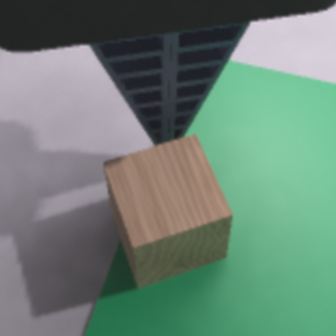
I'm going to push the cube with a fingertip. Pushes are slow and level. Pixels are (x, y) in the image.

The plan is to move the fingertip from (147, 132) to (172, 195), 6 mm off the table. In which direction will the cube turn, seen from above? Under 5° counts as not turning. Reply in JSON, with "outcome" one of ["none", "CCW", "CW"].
{"outcome": "CW"}
